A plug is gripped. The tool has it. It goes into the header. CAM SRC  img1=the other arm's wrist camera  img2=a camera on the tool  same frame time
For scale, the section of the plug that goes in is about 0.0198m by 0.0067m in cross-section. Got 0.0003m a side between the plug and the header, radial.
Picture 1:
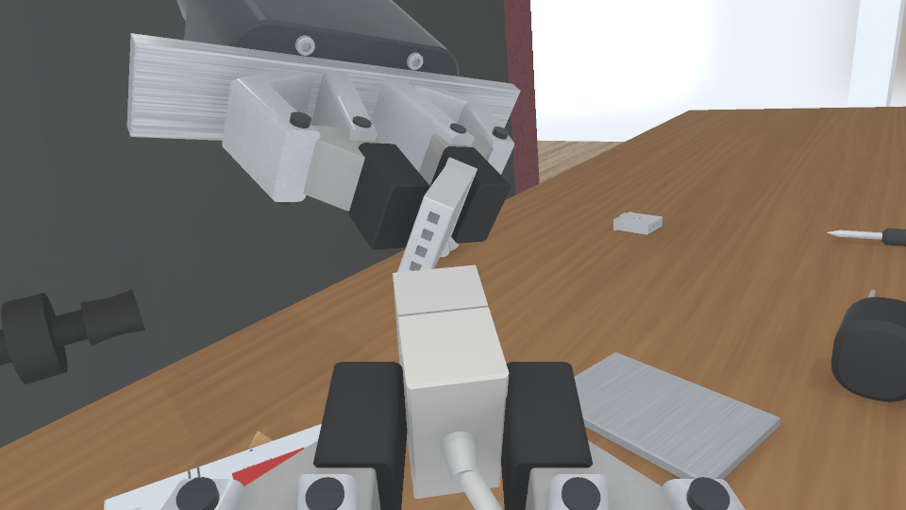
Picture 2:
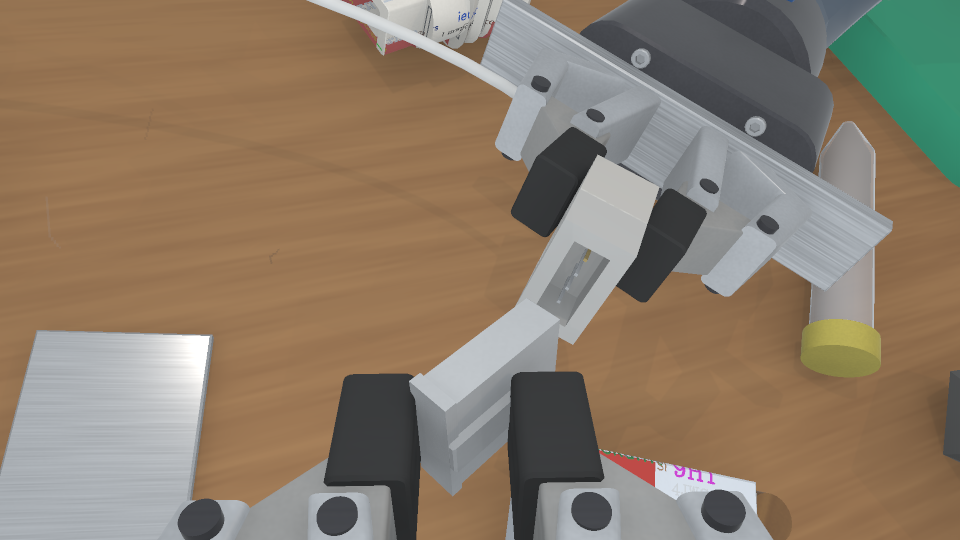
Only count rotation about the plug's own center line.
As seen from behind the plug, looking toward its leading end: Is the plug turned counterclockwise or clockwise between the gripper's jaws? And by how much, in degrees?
Counterclockwise, 2.4°
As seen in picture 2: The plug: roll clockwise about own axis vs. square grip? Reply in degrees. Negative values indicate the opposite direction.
-2.4
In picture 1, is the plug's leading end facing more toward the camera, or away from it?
Toward
